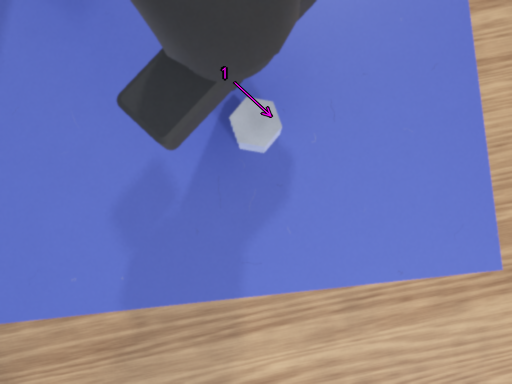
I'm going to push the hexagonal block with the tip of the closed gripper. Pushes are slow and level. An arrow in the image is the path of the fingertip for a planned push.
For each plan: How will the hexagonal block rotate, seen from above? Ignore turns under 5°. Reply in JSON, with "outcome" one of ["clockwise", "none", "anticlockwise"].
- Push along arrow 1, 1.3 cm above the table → {"outcome": "clockwise"}
